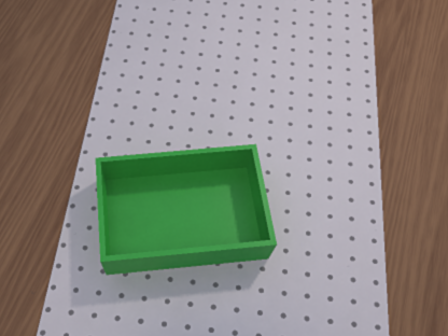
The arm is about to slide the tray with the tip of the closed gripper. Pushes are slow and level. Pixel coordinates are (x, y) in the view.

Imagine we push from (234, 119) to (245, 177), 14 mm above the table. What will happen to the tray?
It slides, and turns clockwise by about 30° (seen from above).

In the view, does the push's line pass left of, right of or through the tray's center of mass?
Right of it

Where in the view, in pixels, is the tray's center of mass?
(182, 211)
